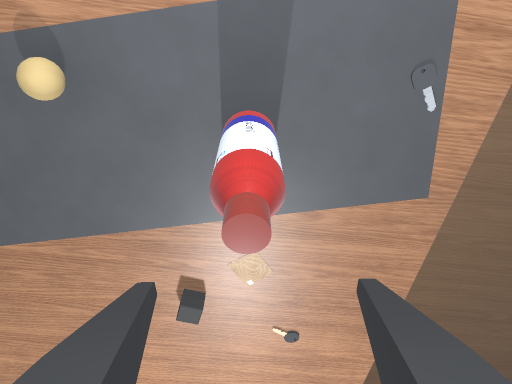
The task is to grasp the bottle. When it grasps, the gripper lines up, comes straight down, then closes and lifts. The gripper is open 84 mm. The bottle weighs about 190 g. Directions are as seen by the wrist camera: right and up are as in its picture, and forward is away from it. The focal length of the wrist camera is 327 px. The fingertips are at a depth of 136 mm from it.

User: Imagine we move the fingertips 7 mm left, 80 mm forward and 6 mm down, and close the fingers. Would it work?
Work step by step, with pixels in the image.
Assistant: Open fingertips: (182, 261) and (309, 259)
Their height above the table: 137 mm
Way in: clear.
Between the pads: nothing. They close 17 mm to the side of it.
Answer: No.

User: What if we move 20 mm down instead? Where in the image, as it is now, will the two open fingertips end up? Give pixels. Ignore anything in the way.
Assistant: (155, 334) and (357, 331)

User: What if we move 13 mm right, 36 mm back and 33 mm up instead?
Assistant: (162, 214) and (436, 210)
